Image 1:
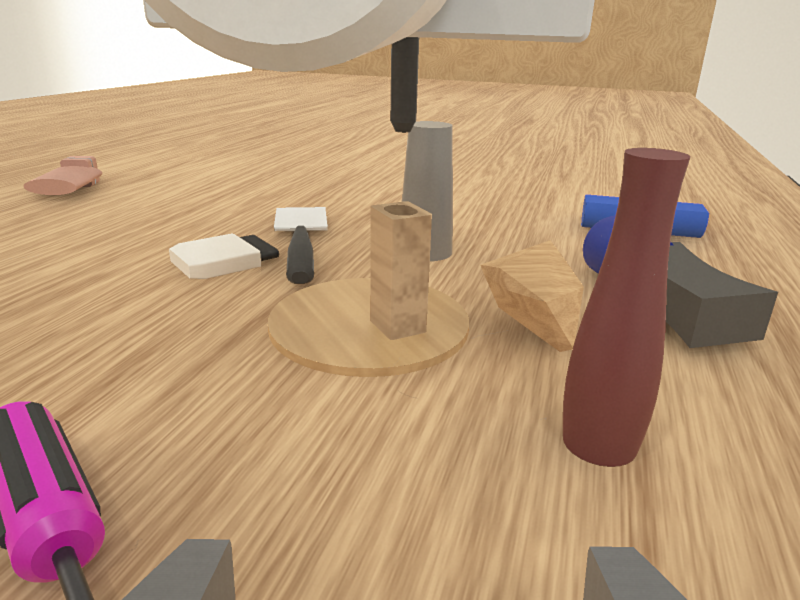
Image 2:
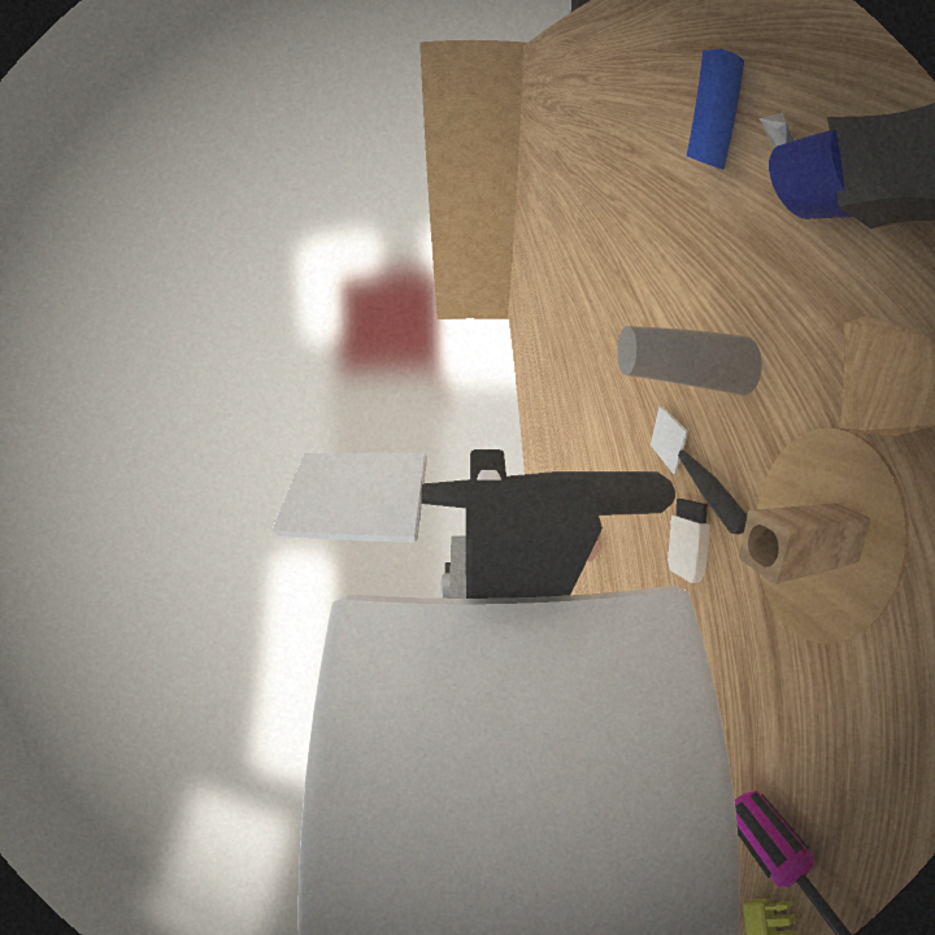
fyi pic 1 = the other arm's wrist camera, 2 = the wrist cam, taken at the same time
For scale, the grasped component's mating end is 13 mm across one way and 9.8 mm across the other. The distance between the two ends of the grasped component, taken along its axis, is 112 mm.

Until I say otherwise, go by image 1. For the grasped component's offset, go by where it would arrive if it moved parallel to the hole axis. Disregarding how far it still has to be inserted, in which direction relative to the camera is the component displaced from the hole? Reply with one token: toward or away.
away
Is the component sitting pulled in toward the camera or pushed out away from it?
Pushed out away from the camera, 23.0 mm.
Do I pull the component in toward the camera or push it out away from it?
Pull it in toward the camera, 23.0 mm.
